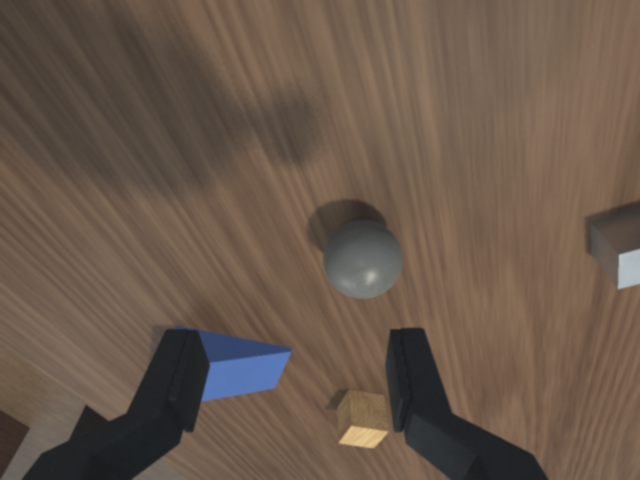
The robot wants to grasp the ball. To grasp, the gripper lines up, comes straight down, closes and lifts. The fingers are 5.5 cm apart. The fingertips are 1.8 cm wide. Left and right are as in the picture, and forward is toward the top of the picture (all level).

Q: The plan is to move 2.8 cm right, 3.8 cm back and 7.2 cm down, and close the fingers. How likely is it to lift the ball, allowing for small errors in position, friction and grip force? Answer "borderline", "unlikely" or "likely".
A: borderline

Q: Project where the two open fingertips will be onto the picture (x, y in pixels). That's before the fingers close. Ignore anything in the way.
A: (308, 273) and (418, 272)

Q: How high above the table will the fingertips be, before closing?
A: 2.6 cm
